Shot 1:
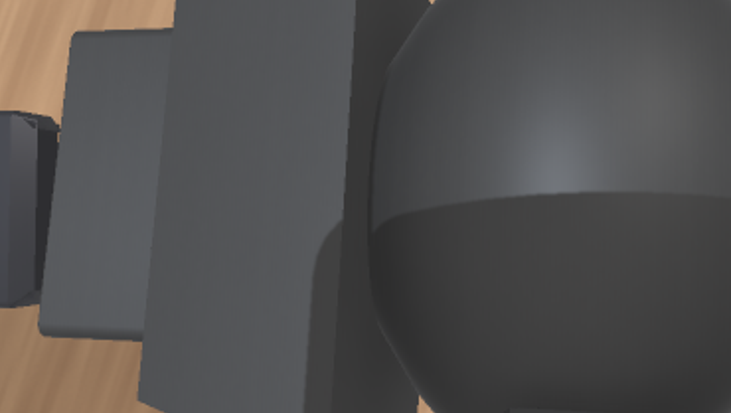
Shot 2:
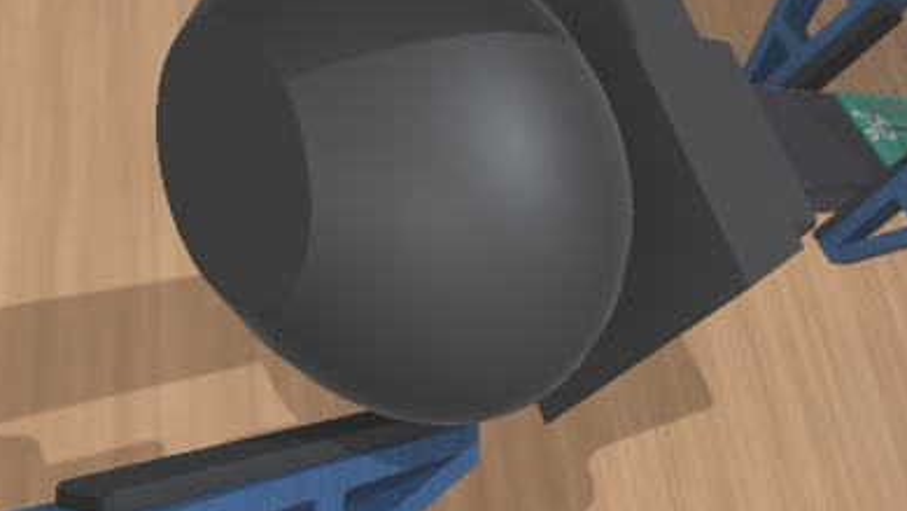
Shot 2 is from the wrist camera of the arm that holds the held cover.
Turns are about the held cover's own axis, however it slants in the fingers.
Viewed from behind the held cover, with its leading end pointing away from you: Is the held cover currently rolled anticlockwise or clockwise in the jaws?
Anticlockwise
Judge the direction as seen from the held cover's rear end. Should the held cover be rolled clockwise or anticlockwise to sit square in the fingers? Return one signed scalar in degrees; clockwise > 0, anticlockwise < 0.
31
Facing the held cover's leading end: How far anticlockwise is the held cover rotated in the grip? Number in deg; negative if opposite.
-31
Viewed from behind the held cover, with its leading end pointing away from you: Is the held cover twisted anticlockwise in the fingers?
Yes
